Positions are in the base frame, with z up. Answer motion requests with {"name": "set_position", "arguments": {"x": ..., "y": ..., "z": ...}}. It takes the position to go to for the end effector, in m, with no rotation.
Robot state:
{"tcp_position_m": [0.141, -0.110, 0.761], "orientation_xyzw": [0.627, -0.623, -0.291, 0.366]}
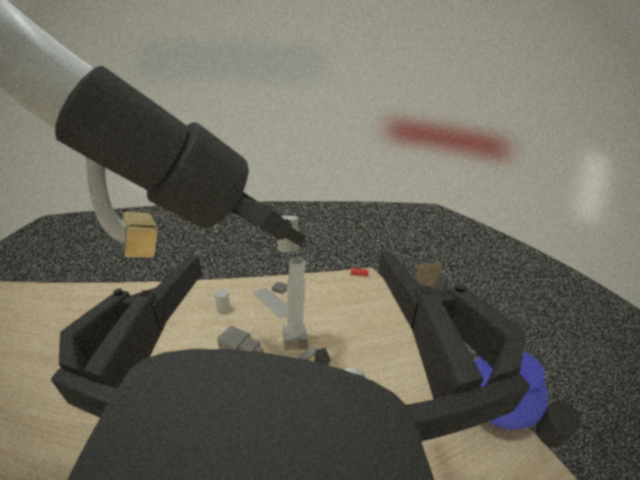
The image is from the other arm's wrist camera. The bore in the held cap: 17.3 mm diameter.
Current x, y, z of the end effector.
[0.141, -0.110, 0.761]
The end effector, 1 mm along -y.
{"name": "set_position", "arguments": {"x": 0.141, "y": -0.111, "z": 0.761}}
